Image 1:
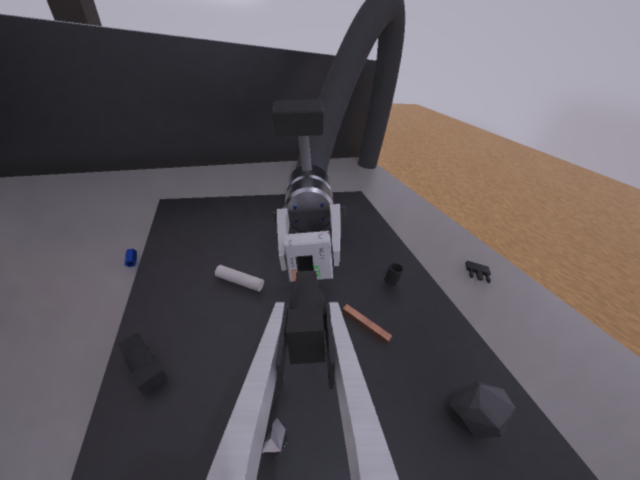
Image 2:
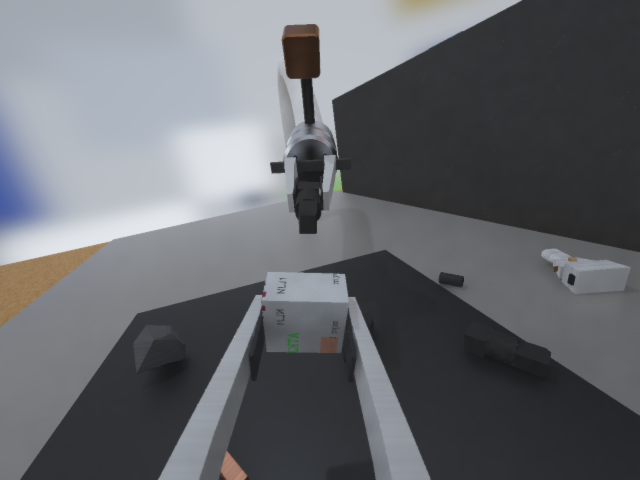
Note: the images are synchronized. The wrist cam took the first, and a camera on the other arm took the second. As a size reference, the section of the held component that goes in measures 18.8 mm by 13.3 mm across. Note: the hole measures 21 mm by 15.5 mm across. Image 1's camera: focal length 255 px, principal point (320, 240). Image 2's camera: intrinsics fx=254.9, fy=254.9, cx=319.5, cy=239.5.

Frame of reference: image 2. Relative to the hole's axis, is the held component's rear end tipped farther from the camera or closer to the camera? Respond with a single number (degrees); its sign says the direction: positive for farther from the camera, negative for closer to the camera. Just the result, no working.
0
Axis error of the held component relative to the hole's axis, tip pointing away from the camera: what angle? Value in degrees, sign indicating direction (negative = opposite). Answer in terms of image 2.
0
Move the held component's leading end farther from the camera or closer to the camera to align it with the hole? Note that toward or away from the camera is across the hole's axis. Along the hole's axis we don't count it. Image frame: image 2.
Farther
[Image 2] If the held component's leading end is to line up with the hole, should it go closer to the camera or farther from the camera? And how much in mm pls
Farther, 20.7 mm
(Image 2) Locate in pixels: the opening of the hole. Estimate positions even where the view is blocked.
(313, 301)
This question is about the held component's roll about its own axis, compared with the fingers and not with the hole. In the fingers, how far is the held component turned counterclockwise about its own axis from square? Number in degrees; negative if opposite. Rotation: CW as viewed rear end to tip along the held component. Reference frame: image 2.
4
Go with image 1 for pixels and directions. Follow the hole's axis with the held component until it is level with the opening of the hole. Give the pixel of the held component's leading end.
(308, 245)
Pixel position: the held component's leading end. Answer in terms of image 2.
(307, 224)
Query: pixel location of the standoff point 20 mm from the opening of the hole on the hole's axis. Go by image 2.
(313, 278)
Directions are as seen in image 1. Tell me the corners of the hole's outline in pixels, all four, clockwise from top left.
(295, 256), (312, 255), (314, 274), (297, 276)
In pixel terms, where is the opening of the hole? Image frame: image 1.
(305, 265)
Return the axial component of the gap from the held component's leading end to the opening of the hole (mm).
53.3 mm
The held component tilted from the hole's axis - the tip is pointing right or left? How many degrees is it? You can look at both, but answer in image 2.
0 degrees
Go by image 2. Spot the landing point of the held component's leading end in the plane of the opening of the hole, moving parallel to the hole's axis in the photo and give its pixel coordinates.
(305, 274)
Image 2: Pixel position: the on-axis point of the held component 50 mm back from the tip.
(308, 196)
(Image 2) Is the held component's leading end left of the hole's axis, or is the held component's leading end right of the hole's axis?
Left
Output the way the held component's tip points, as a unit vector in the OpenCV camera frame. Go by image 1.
[-0.04, -0.43, 0.90]
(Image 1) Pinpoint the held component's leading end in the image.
(307, 280)
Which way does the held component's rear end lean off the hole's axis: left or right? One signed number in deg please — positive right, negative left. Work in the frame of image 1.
0
